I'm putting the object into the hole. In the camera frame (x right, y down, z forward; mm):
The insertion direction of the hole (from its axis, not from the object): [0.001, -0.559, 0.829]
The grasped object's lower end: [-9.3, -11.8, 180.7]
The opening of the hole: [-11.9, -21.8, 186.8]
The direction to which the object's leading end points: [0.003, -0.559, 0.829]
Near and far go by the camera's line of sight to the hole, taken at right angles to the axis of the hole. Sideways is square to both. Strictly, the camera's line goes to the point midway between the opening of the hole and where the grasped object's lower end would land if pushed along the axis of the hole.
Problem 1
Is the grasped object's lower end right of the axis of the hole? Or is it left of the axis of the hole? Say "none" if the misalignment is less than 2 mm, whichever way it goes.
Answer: Right

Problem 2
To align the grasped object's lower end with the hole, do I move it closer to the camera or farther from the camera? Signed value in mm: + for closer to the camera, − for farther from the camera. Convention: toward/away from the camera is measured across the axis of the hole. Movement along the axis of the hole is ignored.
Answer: 4.6

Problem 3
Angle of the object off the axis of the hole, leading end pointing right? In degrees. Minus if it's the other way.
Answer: 0.1
